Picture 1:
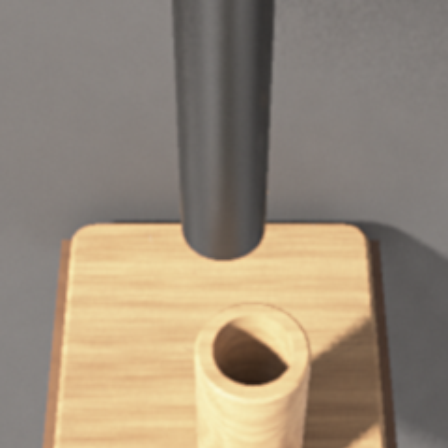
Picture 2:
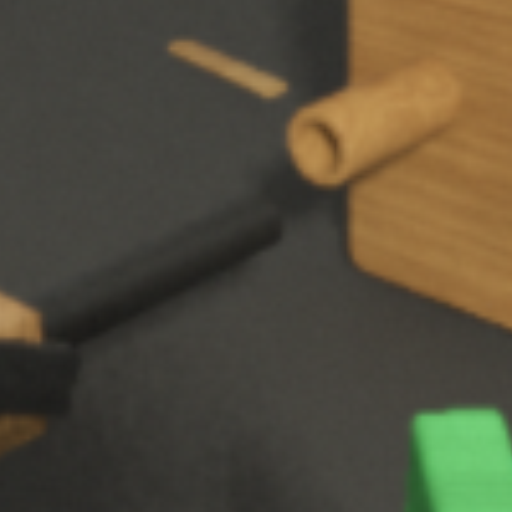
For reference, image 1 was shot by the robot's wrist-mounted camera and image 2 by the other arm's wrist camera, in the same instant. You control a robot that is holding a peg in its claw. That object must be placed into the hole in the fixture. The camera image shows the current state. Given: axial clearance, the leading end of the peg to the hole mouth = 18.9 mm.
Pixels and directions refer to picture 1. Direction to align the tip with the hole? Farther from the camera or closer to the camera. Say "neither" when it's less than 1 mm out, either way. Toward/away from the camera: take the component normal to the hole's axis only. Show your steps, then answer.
Picture 1: tip at (223, 226), hole at (252, 350)
Picture 2: tip at (261, 219), hole at (318, 148)
Let g be the gap along the axis, d the offset away from picture 1's camera, and s the offset to the right in picture 1
s ≈ -3.8 mm
In picture 1 it looks 14.3 mm out along the axis: 0.51 g + 0.86 d + 0.02 s = 14.3
In picture 2 it looks 13.9 mm out along the axis: 0.73 g + 0.4 d + 0.56 s = 13.9
Solving: g = 19.0 mm, d = 5.5 mm
Answer: closer
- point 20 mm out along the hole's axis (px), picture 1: (255, 260)
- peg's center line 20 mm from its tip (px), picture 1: (223, 116)
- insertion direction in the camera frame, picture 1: [0.00, 0.62, 0.79]
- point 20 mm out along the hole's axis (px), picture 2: (240, 185)
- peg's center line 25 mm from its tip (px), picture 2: (156, 271)
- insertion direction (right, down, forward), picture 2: [0.73, -0.30, 0.61]
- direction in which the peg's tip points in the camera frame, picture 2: [0.73, -0.30, 0.61]
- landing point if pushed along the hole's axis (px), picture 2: (334, 182)
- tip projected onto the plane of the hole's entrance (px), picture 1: (223, 312)
